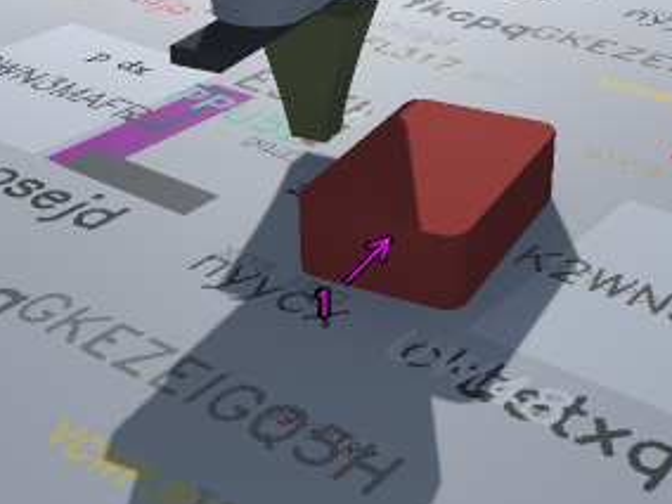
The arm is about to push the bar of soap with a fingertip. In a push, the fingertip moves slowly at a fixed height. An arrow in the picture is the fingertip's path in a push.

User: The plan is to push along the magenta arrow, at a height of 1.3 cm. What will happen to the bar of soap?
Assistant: It slides along with almost no turn.
